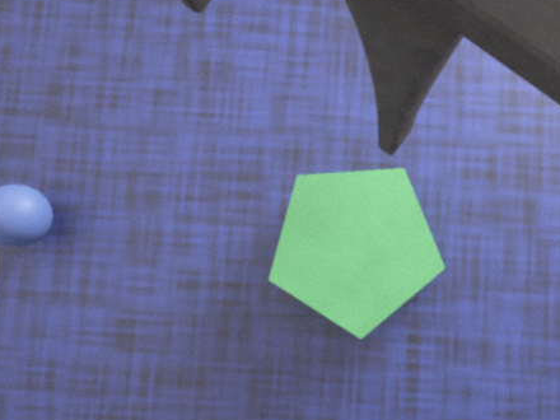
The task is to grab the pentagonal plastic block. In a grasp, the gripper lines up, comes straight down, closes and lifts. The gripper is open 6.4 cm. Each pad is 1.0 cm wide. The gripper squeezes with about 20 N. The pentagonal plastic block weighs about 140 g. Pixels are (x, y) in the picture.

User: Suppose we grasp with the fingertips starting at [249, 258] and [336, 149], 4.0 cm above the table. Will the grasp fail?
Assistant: Yes
